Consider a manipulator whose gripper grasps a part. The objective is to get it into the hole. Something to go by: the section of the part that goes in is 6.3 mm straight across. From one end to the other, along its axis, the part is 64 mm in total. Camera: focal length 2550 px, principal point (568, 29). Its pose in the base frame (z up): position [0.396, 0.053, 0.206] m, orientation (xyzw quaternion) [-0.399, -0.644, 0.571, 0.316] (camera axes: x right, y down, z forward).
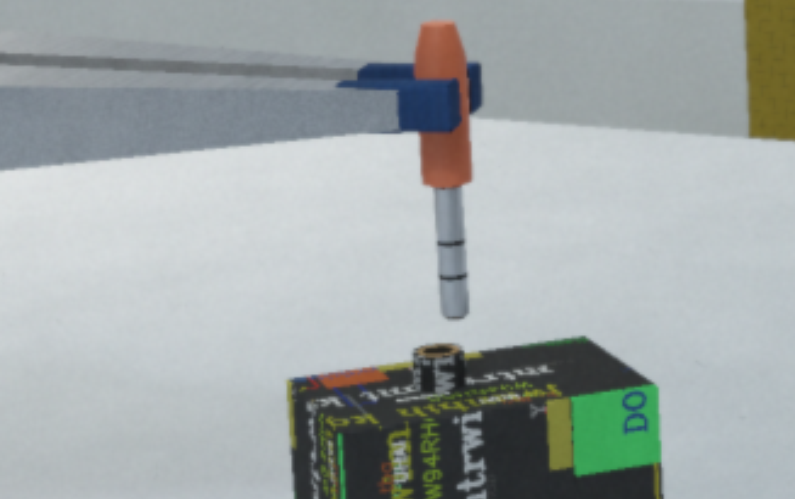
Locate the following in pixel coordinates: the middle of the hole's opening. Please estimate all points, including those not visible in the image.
(438, 350)
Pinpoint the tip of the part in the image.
(455, 317)
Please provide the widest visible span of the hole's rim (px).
30
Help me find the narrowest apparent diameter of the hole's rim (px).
8
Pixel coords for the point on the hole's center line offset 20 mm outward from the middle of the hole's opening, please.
(433, 260)
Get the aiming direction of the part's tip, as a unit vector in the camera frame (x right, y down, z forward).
[0.05, 0.99, 0.15]
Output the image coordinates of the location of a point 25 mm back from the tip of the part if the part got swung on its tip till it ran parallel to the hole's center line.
(449, 204)
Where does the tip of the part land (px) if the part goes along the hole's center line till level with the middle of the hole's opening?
(457, 350)
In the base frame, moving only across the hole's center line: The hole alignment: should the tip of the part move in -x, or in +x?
+x
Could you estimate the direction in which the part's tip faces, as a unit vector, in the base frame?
[0.00, 0.00, -1.00]
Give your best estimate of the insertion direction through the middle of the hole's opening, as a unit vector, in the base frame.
[0.00, 0.00, -1.00]
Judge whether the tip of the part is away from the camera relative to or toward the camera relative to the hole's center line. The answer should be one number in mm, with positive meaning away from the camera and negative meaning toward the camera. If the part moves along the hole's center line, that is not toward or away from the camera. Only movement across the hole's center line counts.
-0.7
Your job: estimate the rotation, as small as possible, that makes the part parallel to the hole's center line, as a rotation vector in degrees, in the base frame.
[0, 0, 0]
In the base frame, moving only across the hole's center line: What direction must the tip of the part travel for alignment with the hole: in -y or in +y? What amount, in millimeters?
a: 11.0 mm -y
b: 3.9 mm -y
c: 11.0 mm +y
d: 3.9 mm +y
b
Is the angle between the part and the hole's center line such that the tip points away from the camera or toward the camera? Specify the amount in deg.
0°
